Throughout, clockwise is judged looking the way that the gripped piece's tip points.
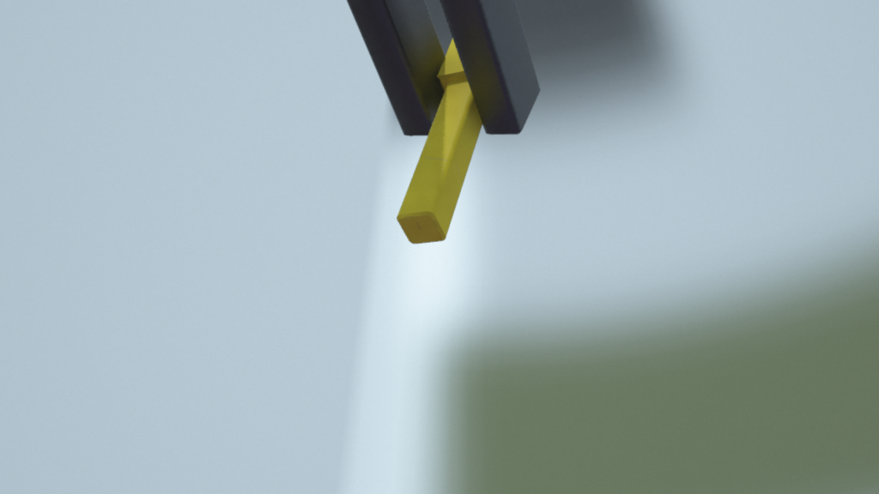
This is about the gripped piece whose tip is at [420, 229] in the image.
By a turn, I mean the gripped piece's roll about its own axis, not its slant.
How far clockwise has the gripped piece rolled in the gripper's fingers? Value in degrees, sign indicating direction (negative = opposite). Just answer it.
4
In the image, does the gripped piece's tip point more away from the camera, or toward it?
Toward
